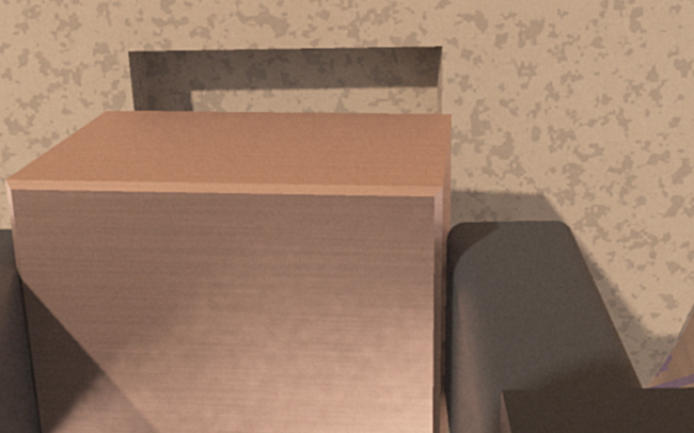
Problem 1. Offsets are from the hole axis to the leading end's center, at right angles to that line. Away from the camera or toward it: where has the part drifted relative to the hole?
Away from it
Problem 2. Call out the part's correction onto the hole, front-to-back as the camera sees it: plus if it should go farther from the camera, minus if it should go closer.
-2.2 mm
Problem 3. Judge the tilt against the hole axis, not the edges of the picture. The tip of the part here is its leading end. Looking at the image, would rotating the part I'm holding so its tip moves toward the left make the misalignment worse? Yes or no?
No
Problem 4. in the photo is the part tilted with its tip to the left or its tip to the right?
right
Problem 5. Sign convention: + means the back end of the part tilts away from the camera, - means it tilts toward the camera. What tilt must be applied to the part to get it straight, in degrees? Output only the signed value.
+2
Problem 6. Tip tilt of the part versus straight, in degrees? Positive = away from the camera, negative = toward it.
+2°
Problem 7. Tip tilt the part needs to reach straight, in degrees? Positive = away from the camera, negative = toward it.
-2°
